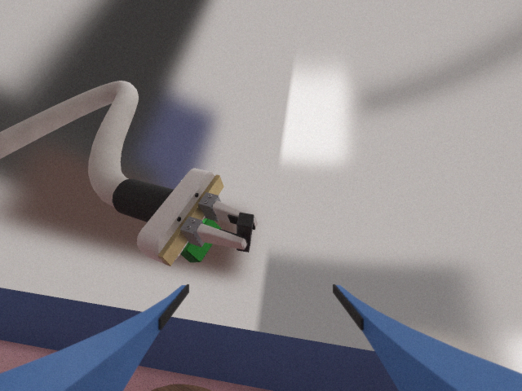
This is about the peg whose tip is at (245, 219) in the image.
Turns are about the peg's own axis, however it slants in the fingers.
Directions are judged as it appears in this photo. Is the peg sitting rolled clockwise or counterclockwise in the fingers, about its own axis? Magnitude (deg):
counterclockwise, 16°
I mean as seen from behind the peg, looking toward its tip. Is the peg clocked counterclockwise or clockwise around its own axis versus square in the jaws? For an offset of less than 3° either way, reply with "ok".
clockwise
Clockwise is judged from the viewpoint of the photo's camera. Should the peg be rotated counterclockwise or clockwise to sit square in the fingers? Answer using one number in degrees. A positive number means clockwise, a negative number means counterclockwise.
16
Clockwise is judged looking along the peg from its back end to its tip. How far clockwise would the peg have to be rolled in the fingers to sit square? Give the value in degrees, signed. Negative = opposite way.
-16
